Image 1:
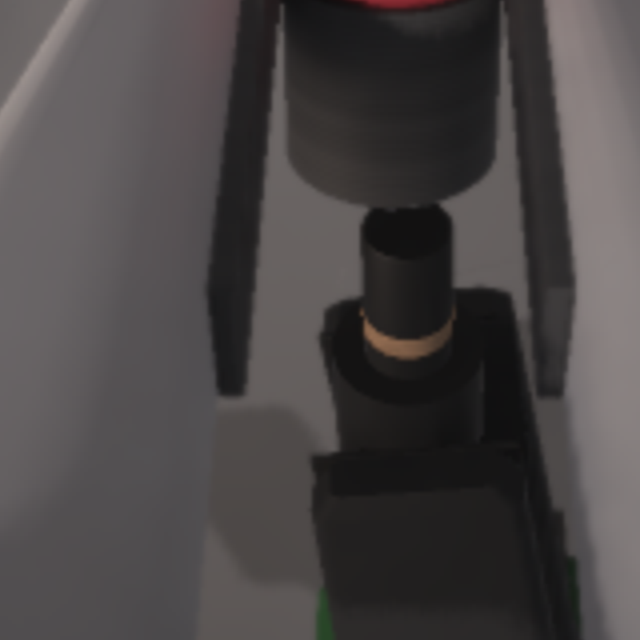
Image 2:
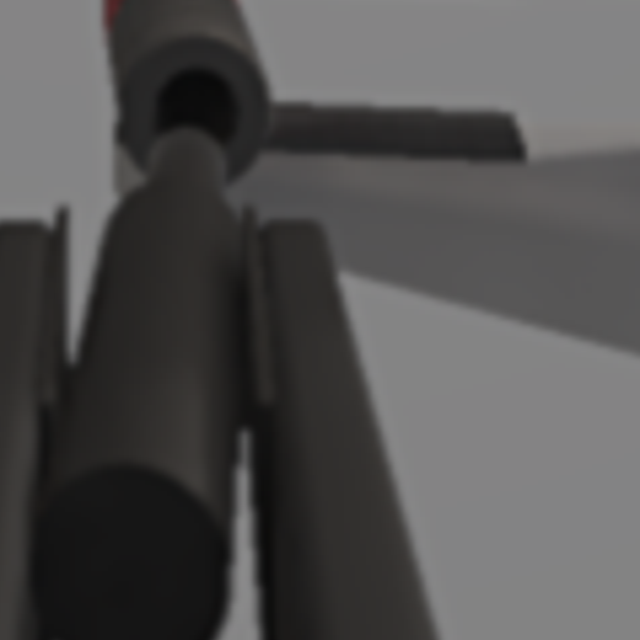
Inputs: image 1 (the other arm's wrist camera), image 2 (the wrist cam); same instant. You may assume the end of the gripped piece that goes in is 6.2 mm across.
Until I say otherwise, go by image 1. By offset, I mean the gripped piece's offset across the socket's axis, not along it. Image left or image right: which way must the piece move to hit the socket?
Image left
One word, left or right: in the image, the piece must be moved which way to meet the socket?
left
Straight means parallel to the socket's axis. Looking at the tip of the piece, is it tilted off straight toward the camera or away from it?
Toward
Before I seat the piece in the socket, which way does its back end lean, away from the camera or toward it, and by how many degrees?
Away from the camera, by 10 degrees.
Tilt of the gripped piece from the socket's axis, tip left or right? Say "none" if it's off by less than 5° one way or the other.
none
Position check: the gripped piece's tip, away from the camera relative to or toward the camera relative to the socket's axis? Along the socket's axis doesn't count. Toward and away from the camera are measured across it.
away
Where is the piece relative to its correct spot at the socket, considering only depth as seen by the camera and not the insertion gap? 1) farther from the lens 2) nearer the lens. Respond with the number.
1
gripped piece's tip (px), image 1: [407, 226]
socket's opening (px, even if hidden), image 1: [391, 151]
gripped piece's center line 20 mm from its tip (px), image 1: [408, 408]
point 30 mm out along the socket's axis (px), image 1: [389, 489]
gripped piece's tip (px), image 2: [187, 168]
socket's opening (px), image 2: [196, 113]
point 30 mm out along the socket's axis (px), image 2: [251, 328]
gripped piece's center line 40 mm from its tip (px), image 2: [133, 552]
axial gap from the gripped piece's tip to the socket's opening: 7 mm
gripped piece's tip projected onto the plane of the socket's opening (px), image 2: [178, 127]
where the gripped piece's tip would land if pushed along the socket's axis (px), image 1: [408, 138]
